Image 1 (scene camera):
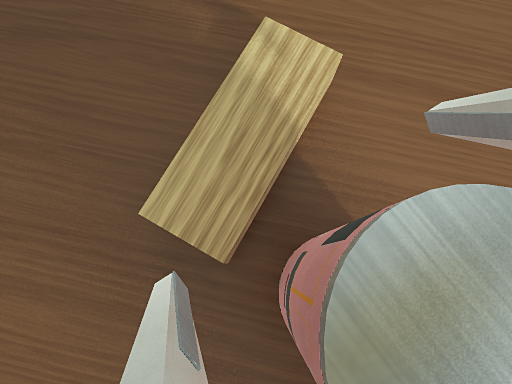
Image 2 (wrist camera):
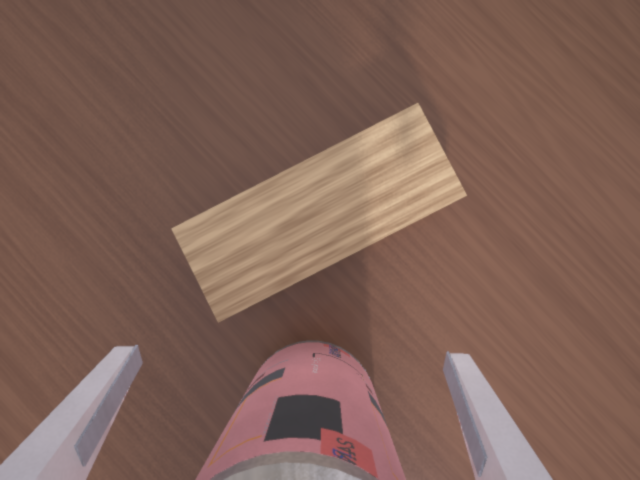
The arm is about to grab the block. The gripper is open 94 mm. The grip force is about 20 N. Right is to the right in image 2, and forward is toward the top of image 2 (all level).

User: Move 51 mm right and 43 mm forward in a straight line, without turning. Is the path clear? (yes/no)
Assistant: yes
